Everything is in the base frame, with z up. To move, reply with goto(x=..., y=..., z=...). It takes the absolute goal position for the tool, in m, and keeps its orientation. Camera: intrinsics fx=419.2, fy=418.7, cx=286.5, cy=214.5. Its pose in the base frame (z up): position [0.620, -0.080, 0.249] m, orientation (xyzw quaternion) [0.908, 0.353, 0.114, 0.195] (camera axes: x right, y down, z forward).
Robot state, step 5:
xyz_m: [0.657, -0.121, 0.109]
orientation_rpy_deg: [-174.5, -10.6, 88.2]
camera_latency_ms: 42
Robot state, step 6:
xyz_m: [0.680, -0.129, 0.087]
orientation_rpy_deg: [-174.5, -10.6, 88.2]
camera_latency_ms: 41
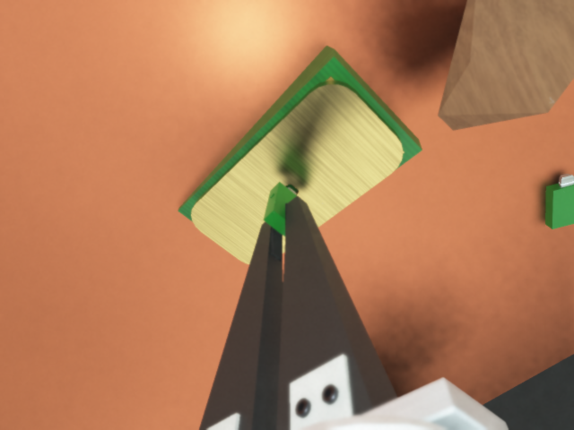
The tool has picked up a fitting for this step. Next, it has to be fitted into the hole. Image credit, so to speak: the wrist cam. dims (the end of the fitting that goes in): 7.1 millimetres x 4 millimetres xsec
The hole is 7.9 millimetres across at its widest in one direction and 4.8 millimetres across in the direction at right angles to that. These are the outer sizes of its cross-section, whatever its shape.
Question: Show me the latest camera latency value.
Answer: 41 ms
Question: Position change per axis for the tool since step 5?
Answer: [0.023, -0.008, -0.022]
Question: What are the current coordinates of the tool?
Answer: [0.680, -0.129, 0.087]
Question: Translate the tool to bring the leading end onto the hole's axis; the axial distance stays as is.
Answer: goto(x=0.681, y=-0.130, z=0.087)
